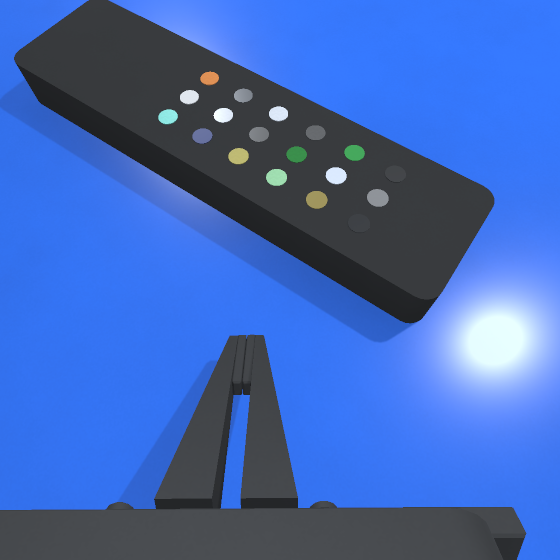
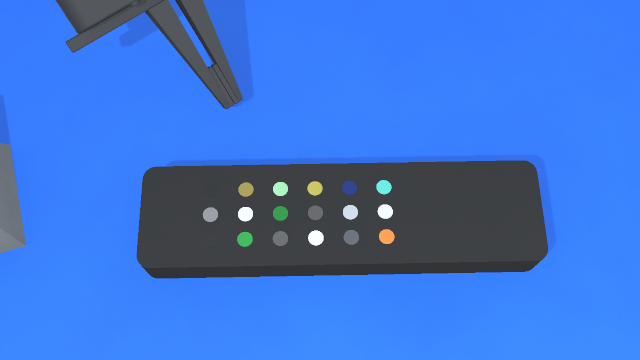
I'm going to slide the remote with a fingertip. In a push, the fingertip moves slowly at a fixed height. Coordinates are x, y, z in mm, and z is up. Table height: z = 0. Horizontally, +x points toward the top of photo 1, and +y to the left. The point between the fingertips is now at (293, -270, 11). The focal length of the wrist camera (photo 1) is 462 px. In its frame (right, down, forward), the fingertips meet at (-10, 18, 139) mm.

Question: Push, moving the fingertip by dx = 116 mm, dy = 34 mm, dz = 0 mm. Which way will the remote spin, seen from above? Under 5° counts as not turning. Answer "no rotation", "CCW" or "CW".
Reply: CW
